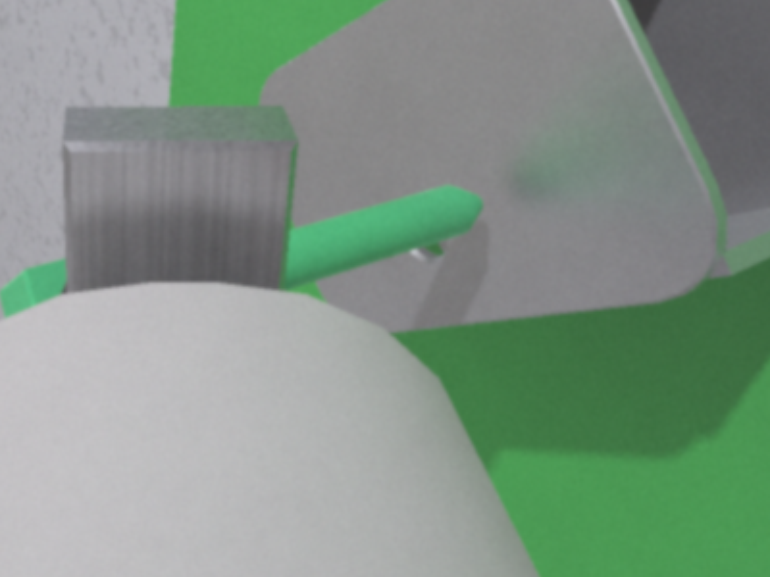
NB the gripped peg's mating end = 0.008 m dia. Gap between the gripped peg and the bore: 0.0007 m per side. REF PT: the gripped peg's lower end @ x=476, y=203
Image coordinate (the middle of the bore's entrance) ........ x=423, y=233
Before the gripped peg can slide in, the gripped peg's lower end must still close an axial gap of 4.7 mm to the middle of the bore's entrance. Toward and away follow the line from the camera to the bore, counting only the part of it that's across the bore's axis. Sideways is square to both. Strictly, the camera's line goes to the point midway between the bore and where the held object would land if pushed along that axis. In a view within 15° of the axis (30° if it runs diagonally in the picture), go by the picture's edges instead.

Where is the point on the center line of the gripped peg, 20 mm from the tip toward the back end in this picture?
x=378, y=232
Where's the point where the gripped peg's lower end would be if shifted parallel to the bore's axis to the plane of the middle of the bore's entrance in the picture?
x=496, y=195
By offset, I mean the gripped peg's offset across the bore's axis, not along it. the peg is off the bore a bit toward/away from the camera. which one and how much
toward, 19.3 mm
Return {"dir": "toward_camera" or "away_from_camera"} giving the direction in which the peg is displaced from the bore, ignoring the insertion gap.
{"dir": "toward_camera"}
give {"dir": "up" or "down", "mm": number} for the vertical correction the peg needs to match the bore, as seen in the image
{"dir": "down", "mm": 1.8}
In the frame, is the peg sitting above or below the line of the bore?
Above
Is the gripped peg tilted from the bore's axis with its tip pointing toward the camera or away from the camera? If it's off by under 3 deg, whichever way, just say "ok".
ok
